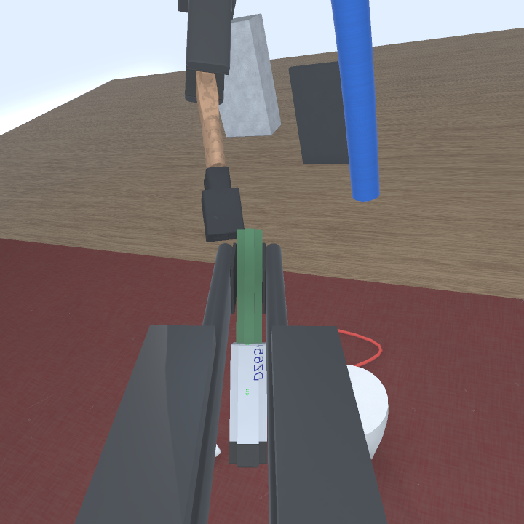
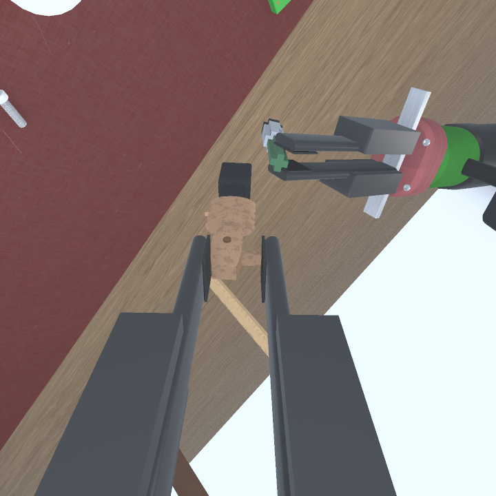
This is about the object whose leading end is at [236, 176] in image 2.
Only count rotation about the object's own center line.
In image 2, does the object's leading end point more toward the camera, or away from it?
away

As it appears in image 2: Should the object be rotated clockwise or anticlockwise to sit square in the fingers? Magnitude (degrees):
1.1° anticlockwise
